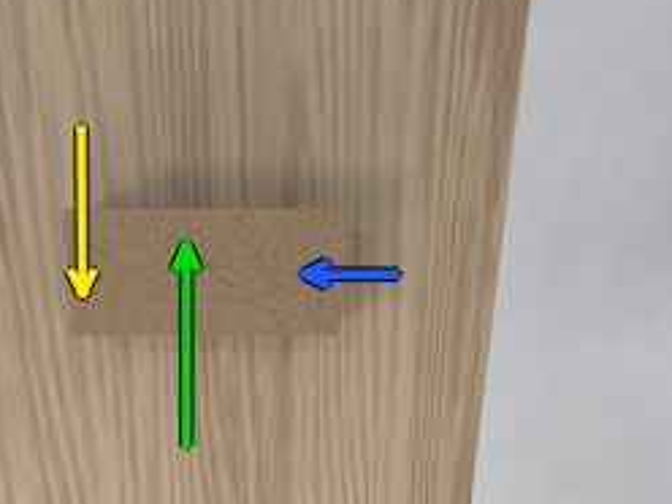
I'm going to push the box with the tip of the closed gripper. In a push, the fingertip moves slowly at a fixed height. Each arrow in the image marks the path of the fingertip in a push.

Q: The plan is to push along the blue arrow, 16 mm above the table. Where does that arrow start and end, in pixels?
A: From (396, 274) to (304, 273)

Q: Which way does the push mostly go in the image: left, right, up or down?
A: left

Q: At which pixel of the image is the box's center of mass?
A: (205, 273)

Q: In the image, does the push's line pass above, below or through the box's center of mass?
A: Through it

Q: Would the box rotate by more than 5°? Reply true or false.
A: false
